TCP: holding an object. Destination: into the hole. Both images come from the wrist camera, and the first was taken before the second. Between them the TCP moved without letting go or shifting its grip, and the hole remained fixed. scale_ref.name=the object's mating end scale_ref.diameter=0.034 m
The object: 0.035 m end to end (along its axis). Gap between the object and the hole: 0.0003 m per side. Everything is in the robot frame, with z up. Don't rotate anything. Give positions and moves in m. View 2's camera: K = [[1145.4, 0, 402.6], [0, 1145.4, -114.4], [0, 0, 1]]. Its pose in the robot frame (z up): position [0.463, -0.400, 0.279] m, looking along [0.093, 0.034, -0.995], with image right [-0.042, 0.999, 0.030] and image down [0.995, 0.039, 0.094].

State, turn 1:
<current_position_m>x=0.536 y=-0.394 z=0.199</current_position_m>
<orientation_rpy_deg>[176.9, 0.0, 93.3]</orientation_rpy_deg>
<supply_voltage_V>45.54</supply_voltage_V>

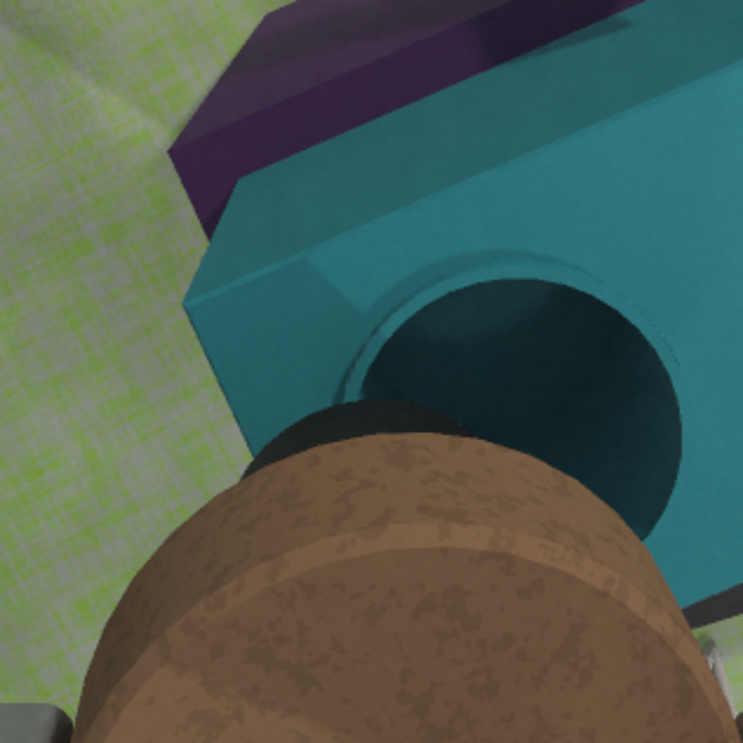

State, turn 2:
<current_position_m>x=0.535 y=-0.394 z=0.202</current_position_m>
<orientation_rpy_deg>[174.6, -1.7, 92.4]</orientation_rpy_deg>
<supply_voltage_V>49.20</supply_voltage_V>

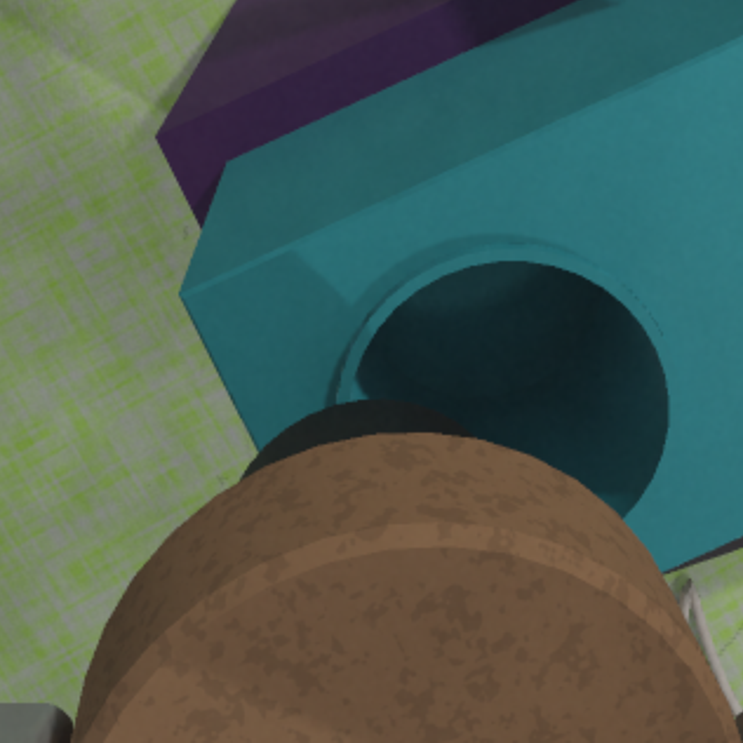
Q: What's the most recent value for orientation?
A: [174.6, -1.7, 92.4]
